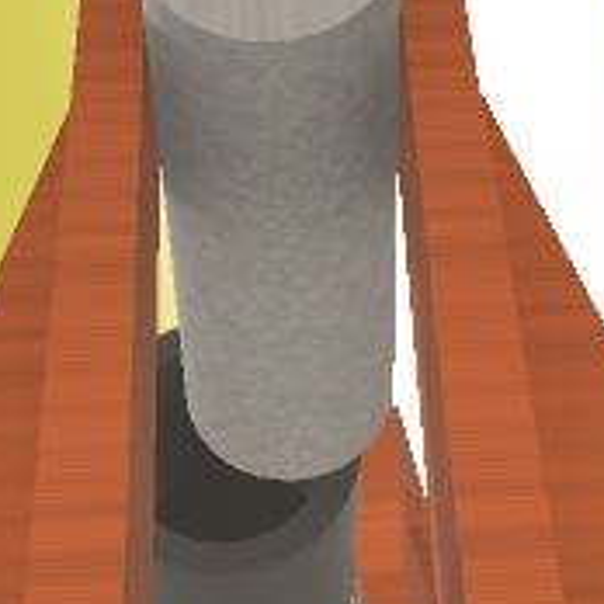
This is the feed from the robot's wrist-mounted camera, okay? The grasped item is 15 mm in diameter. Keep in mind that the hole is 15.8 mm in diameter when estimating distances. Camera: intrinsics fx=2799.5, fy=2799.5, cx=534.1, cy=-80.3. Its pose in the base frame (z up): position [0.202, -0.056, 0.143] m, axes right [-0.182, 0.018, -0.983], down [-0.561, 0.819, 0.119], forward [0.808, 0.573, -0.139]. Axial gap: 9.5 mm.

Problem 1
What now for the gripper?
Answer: Swing the grasped item's tail end 4° towards the camera, pivoting on its leading end. Move the grasped item 5.0 mm left. Then slide it straight in.

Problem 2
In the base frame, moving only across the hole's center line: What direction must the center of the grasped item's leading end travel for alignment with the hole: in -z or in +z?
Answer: +z

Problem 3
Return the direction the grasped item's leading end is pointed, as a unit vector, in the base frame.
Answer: [0.32, 0.95, 0.01]

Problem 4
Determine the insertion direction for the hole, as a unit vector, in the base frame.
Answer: [0.38, 0.92, 0.01]
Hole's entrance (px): (224, 441)
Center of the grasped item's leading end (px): (290, 384)
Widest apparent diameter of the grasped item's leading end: 209 px
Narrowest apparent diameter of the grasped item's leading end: 185 px
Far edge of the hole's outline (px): (220, 344)
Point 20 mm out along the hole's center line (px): (215, 328)
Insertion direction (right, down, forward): [-0.06, 0.54, 0.84]
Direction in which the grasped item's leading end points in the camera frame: [-0.05, 0.60, 0.80]
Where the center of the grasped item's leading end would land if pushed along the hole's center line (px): (291, 435)
